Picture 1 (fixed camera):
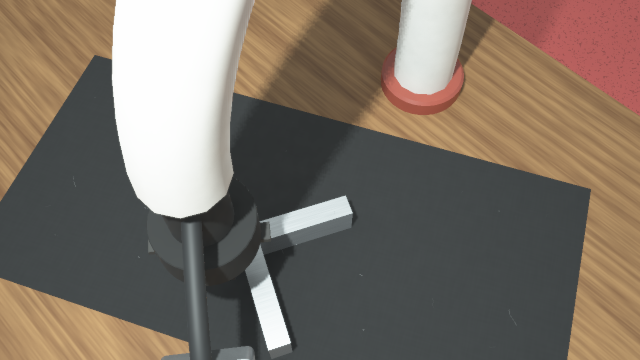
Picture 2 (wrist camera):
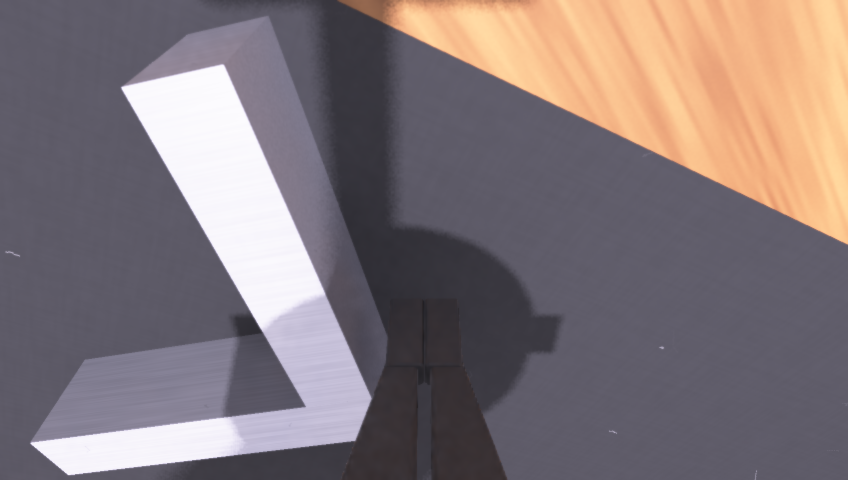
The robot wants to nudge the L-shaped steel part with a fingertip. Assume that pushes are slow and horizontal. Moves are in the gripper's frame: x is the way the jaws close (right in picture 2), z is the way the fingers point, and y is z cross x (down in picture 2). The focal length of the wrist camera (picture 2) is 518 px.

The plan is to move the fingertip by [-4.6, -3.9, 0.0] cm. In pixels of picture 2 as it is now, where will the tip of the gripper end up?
[235, 195]

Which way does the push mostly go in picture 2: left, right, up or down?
left

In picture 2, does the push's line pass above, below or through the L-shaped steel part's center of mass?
Above it

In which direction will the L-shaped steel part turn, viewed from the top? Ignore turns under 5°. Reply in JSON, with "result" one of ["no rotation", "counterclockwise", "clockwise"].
{"result": "counterclockwise"}
